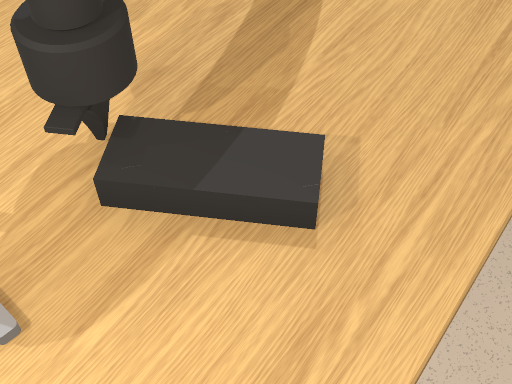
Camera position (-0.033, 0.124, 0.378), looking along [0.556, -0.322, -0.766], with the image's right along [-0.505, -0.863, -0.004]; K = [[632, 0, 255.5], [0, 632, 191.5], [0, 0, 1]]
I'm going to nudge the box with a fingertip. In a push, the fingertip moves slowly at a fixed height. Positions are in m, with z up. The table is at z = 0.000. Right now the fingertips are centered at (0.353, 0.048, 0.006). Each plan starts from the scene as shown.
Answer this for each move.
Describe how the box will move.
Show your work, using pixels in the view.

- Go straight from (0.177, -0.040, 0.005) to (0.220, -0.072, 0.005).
Center of mass: (213, 170)
Path: (307, 244) to (311, 187)
Looking along the push, its line passes 0.076 m right of the center of mass.
Pushing on the right turns it counterclockwise.
Answer: It slides, and turns counterclockwise by about 20° (seen from above).

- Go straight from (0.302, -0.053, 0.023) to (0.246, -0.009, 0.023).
Center of mass: (213, 170)
Path: (238, 116) to (223, 181)
Looking along the push, its line passes 0.011 m left of the center of mass.
Pushing on the left turns it clockwise.
Answer: It slides, and turns clockwise by about 20° (seen from above).

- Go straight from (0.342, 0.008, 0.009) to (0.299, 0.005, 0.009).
Center of mass: (213, 170)
Path: (151, 125) to (176, 156)
Looking along the push, its line passes 0.014 m right of the center of mass.
Pushing on the right turns it counterclockwise.
Answer: It slides, and turns counterclockwise by about 15° (seen from above).

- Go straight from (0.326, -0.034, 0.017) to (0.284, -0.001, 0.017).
Center of mass: (213, 170)
Path: (203, 112) to (190, 158)
Looking along the push, its line passes 0.020 m right of the center of mass.
Pushing on the right turns it counterclockwise.
Answer: It slides, and turns counterclockwise by about 15° (seen from above).

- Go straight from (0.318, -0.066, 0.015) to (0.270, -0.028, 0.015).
Center of mass: (213, 170)
Path: (242, 107) to (230, 159)
Looking along the push, its line passes 0.011 m left of the center of mass.
Pushing on the left turns it clockwise.
Answer: It slides, and turns clockwise by about 5° (seen from above).

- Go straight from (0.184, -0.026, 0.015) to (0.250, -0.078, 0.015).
Center of mass: (213, 170)
Path: (285, 236) to (297, 151)
Looking along the push, its line passes 0.062 m right of the center of mass.
Pushing on the right turns it counterclockwise.
Answer: It slides, and turns counterclockwise by about 35° (seen from above).
